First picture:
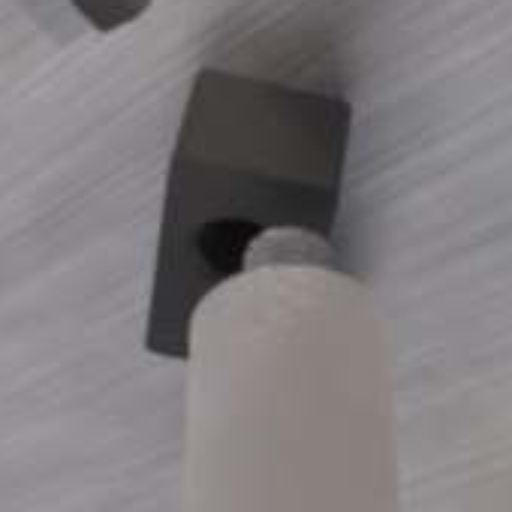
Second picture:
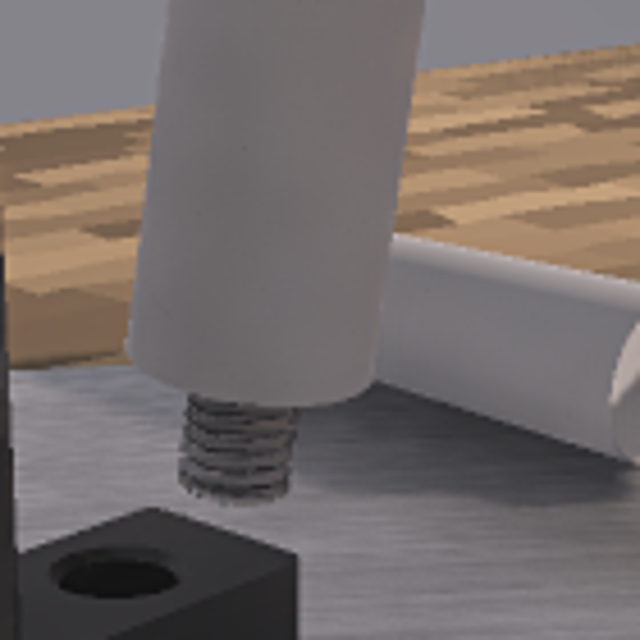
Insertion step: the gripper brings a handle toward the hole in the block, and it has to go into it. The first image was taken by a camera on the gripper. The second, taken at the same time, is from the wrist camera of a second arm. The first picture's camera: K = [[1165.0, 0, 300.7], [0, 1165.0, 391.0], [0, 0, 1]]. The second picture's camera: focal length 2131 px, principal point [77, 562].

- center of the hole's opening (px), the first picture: [238, 255]
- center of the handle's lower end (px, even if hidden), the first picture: [288, 258]
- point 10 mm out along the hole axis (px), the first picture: [230, 293]
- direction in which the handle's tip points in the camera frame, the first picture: [-0.02, -0.78, 0.63]
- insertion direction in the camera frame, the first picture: [0.12, -0.78, 0.61]
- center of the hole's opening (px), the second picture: [118, 571]
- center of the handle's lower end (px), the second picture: [232, 484]
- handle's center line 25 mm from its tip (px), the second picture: [255, 312]
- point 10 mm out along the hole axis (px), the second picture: [116, 503]
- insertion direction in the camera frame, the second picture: [0.03, 0.93, 0.37]
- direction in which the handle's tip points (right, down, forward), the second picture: [-0.09, 0.90, 0.43]
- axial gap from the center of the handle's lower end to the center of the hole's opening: 1.1 cm
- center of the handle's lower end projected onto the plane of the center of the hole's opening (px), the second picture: [233, 560]
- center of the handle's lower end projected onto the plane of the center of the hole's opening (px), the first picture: [296, 214]
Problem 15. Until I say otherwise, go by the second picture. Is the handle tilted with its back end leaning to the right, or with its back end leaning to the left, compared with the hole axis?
right
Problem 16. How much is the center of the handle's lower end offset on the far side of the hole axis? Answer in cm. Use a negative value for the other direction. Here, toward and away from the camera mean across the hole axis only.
0.3
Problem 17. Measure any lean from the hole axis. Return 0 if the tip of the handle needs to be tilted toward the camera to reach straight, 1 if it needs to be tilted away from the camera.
0
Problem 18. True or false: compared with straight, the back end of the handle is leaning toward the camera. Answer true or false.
true
